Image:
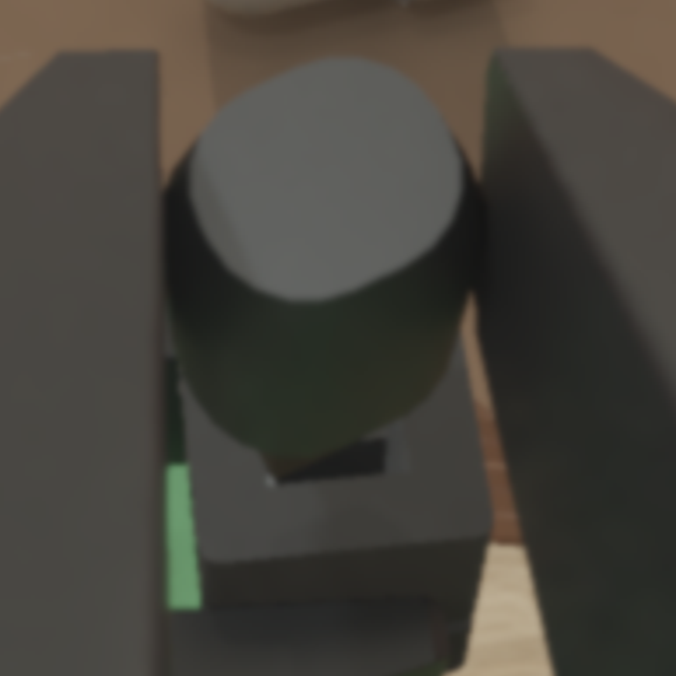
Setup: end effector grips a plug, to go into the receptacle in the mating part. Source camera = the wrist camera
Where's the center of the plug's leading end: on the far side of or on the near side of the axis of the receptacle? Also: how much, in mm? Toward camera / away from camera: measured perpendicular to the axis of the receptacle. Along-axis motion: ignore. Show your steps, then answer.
Tip at (310, 387), receptacle at (330, 419)
Gap along the axis ≈ 12.2 mm
Pushed straight in, it lands at (307, 484)
Its miss has a component of 65.6 px to the near side
Scale that way ≈ 15.93 px/mm
Offset = 65.6 / 15.93 = 4.1 mm
Answer: Near side, 4.1 mm

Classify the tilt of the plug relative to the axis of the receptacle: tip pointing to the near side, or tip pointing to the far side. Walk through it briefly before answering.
Tip at (310, 387)
30 mm back along its center line: (323, 208)
If it were straight, that would be at (318, 60)
The difference has a component of 137.7 px to the near side
At about 20.57 px/mm, that's 137.7 / 20.57 = 6.7 mm
Its back end leans asin(6.7 / 30) = 13° that way, so its tip points to the far side
Answer: Far side

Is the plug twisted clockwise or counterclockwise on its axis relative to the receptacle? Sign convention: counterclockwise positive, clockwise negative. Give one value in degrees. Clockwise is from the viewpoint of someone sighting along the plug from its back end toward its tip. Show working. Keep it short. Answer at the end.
Across its tip, its midline runs from (241, 420) to (377, 353)
Matched to the receptacle, that would run from (234, 395) to (385, 379)
So it's rolled about 20° counterclockwise
Answer: 20
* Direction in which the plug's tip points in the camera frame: [0.02, 0.35, 0.94]
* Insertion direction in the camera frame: [0.02, 0.55, 0.83]
